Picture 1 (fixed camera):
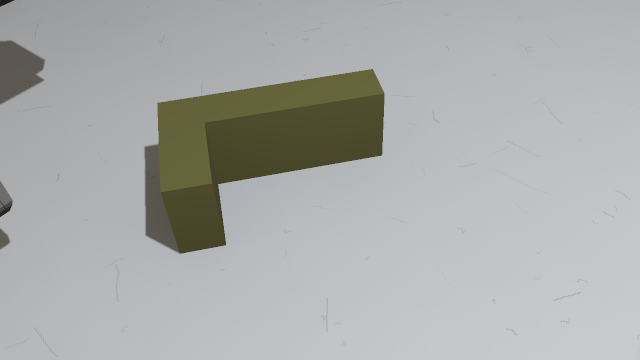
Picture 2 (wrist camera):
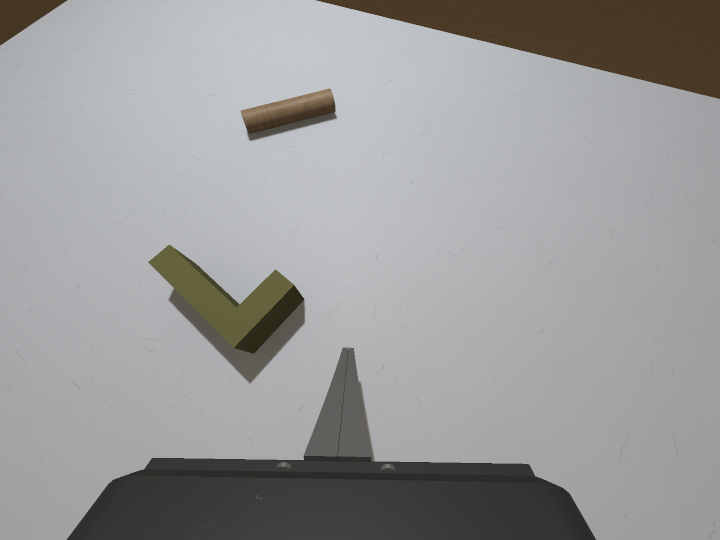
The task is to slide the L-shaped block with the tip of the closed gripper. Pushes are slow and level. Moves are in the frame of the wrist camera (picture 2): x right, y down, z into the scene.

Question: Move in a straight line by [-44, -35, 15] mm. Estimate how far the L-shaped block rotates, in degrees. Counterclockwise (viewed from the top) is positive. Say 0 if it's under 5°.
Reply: 9
